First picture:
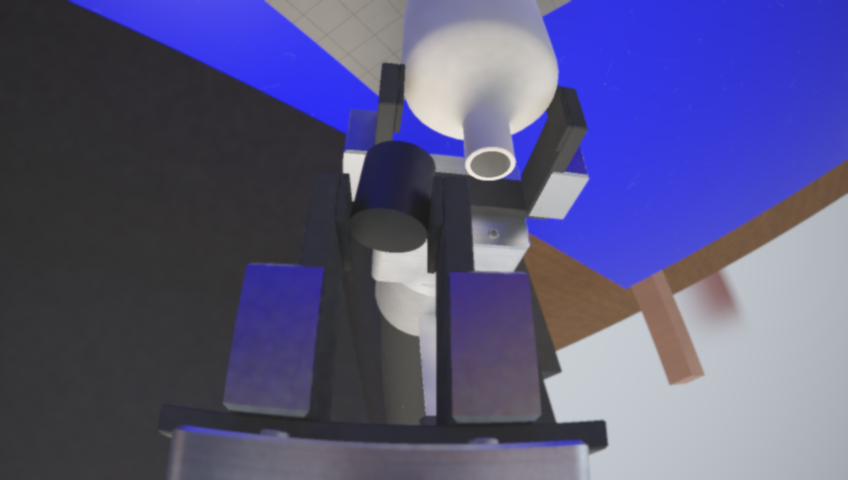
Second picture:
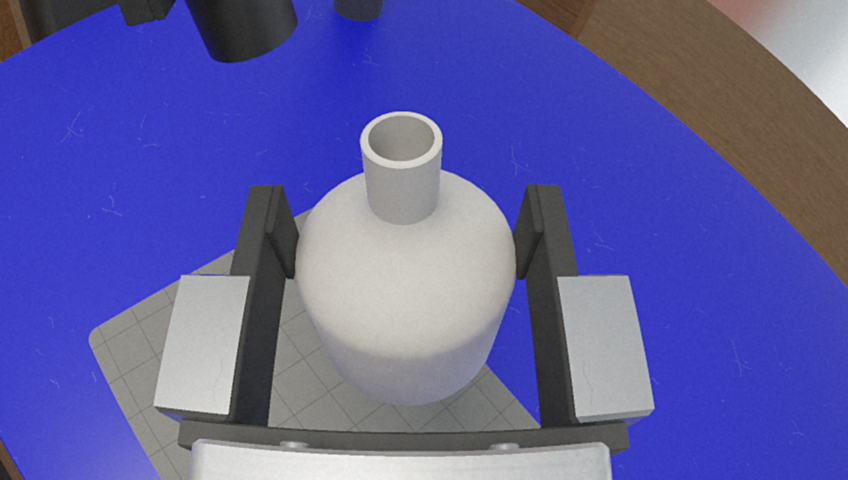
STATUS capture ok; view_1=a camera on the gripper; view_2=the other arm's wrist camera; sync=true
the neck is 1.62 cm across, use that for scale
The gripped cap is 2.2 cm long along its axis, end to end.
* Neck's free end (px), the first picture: (490, 164)
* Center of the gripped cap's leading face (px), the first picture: (400, 164)
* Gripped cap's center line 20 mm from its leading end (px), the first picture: (388, 226)
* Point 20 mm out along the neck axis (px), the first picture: (495, 215)
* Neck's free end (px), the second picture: (401, 137)
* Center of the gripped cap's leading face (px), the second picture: (253, 35)
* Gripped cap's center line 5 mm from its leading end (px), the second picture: (245, 15)
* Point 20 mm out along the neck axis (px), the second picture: (398, 53)
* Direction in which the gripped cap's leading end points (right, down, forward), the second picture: [0.11, 0.54, 0.84]
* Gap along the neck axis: 17 mm
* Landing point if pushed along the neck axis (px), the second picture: (269, 96)
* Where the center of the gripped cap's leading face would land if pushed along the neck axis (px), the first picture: (401, 122)
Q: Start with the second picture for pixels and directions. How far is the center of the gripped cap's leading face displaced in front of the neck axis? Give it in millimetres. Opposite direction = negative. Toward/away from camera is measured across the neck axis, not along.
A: -21
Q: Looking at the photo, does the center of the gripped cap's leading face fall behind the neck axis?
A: Yes
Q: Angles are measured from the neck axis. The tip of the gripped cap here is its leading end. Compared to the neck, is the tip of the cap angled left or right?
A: Right.
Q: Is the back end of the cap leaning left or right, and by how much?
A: Left, 6°
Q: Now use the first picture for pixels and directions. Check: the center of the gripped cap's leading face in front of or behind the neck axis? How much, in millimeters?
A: In front, 20 mm
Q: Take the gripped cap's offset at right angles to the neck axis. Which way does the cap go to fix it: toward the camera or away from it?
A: Away from the camera, 20 mm.
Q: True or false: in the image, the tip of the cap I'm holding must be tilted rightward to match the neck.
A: False
